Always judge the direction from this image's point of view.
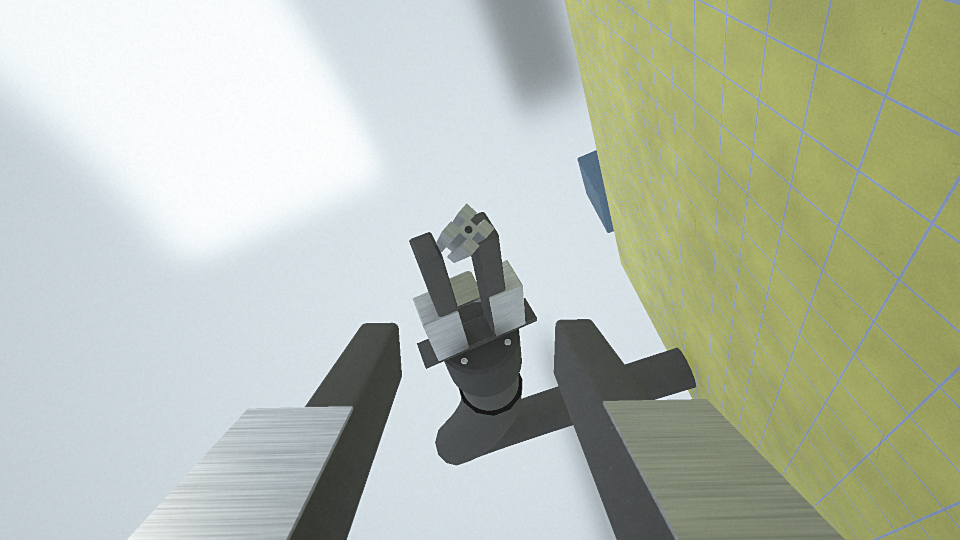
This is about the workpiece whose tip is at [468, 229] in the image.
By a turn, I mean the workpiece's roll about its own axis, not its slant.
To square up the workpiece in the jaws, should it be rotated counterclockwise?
no

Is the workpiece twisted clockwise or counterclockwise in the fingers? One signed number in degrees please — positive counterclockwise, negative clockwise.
27.5
